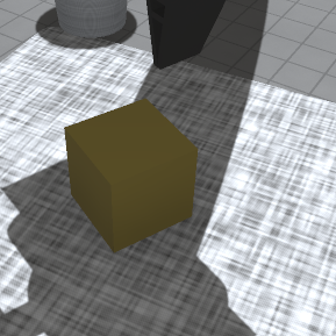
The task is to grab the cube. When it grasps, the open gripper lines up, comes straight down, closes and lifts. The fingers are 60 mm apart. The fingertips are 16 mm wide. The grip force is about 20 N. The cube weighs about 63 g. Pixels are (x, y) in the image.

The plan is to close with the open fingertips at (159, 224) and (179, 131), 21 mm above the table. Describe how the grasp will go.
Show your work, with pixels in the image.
Way in: clear.
The fingers overlap it by 20 mm from their tips.
They meet a corner or a slope.
That's too steep for friction to hold.
Answer: It slips out as the fingers close.
